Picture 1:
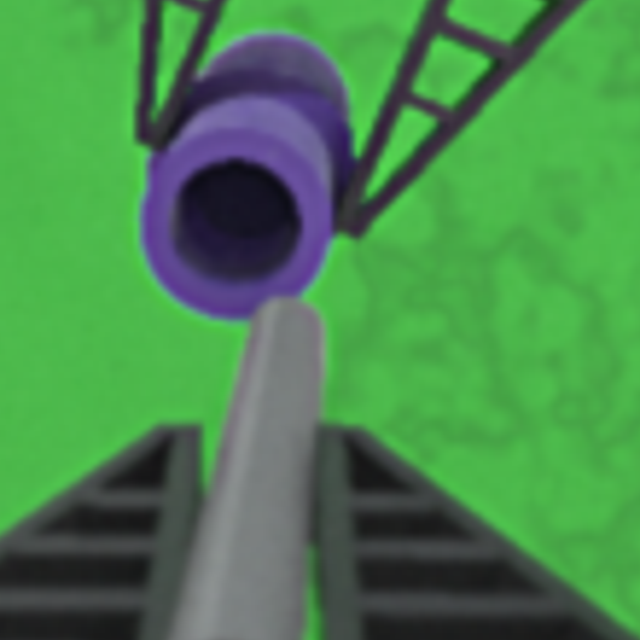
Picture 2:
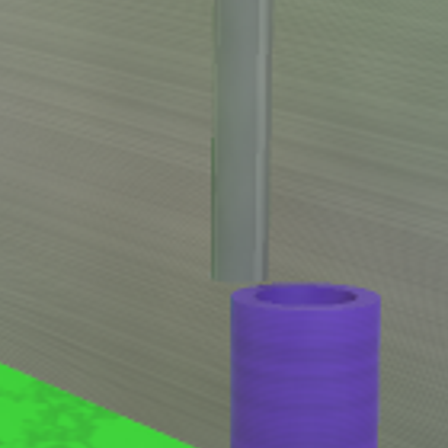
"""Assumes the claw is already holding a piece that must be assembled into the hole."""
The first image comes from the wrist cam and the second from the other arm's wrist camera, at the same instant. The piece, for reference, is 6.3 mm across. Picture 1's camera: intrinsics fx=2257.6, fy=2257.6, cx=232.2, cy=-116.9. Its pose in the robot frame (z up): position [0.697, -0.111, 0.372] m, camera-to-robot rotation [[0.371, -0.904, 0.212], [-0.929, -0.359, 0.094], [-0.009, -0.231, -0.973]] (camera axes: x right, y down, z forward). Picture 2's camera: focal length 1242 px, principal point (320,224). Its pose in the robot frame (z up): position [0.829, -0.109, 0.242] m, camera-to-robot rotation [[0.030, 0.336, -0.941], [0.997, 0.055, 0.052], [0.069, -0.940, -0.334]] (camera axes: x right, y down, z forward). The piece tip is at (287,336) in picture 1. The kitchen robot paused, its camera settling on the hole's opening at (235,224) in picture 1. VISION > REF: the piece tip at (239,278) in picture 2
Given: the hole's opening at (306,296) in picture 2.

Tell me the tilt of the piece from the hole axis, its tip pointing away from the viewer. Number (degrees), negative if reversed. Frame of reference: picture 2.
-0.6
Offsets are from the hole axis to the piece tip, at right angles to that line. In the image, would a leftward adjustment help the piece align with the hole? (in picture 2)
No
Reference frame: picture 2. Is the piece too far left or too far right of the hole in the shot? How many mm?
Left, 7 mm
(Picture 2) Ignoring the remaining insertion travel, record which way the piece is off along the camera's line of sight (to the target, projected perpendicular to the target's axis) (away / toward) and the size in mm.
Away, 7 mm
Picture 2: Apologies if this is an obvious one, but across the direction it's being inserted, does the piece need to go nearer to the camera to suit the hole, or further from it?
nearer
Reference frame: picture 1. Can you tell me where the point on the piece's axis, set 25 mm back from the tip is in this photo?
(275,406)
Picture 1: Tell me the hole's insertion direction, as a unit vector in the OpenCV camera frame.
[0.04, 0.02, 1.00]
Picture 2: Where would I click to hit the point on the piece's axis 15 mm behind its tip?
(241,139)
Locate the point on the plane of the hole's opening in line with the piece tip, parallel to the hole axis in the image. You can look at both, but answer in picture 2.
(239,284)
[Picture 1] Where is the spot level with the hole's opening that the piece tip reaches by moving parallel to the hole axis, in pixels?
(287,335)
